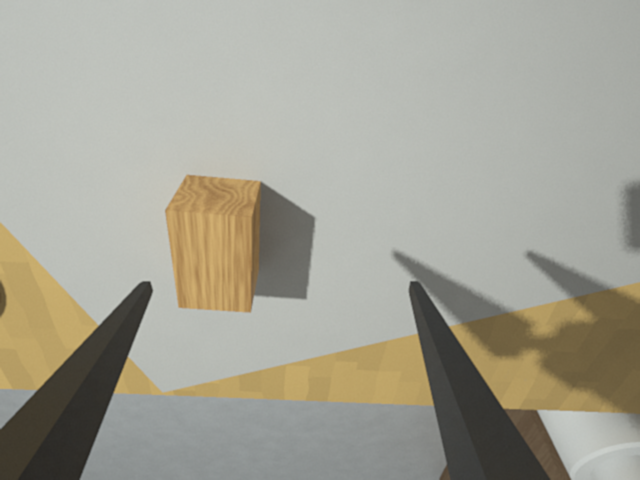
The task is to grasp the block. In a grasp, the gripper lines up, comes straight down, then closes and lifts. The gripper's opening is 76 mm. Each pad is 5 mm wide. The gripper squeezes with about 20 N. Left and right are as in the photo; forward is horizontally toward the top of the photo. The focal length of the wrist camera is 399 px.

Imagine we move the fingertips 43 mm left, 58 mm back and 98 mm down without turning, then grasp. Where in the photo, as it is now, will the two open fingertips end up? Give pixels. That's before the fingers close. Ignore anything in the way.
(159, 249) and (290, 249)

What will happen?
It's held firmly, and lifts cleanly.
